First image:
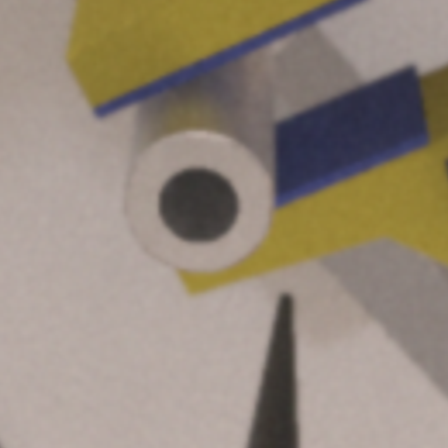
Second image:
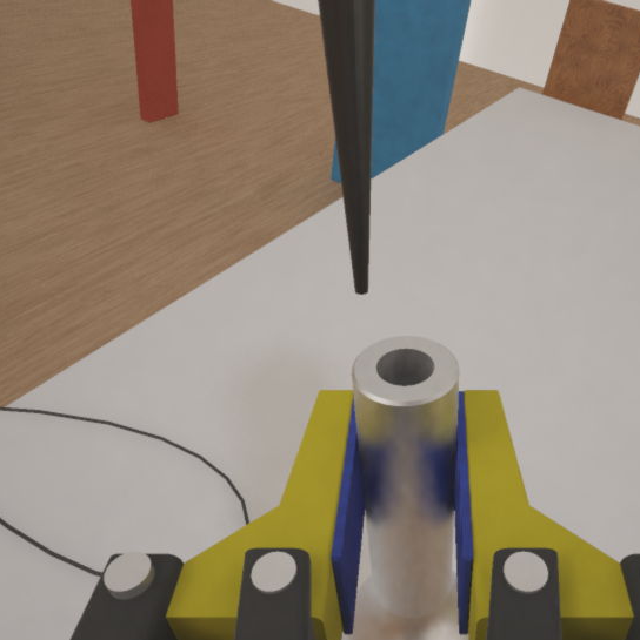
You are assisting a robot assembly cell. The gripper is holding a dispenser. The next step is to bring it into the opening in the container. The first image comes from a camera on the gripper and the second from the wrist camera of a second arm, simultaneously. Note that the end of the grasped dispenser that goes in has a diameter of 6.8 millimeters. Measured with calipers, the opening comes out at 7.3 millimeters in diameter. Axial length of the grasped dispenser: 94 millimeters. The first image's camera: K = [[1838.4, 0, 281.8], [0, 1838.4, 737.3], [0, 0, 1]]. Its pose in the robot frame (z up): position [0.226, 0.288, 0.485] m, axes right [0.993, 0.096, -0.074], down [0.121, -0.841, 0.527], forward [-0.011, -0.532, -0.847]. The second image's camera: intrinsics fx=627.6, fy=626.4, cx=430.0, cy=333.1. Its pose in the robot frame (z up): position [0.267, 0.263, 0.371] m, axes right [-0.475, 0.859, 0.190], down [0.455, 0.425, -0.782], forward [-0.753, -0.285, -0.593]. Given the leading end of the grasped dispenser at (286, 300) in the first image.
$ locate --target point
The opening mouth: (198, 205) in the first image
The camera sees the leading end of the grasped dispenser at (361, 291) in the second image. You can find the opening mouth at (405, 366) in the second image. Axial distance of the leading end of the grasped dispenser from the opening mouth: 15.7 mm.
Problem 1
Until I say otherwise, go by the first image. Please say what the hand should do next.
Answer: Tilt the dispenser's rear end 3° right, pivoting on its tip. Shift the dispenser 8 mm left. Then guide it straight in.
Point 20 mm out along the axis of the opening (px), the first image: (190, 317)
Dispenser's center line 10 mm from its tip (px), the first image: (280, 362)
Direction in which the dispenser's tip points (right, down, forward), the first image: [0.04, -0.67, 0.74]
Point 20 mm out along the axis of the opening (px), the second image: (400, 222)
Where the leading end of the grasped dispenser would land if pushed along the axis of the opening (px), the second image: (370, 404)
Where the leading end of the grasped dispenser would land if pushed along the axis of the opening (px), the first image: (285, 213)
